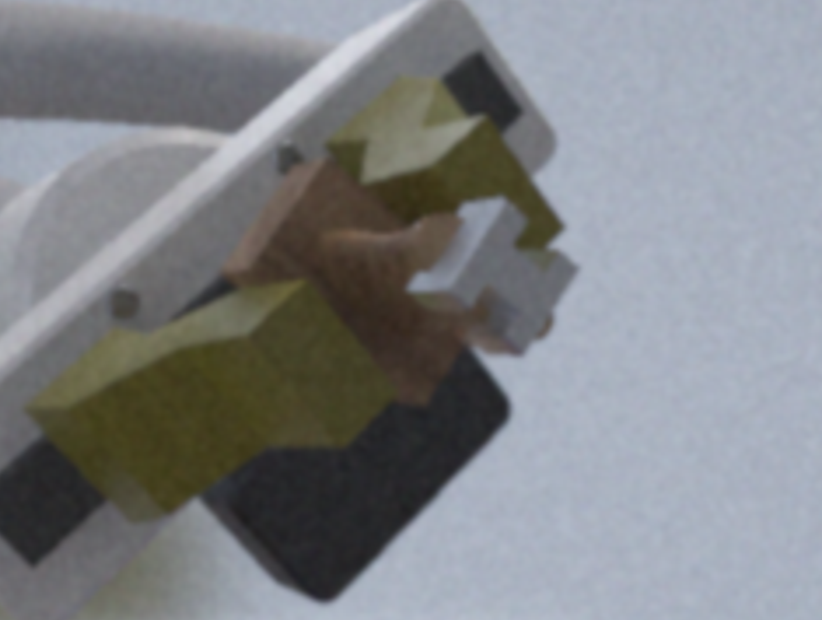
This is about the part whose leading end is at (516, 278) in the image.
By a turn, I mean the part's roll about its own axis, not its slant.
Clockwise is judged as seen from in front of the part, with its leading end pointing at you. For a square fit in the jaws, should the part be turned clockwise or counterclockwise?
Clockwise
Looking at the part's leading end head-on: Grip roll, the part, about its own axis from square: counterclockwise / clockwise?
Counterclockwise
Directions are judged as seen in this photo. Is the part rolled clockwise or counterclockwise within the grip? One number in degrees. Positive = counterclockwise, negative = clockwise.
13
